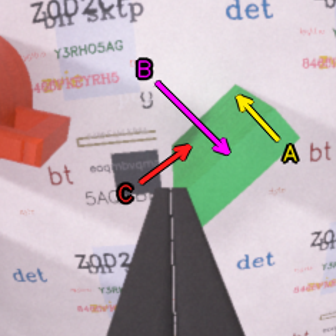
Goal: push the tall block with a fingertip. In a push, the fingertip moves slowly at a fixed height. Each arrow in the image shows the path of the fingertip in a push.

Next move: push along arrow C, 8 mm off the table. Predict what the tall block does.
It slides along with almost no turn.
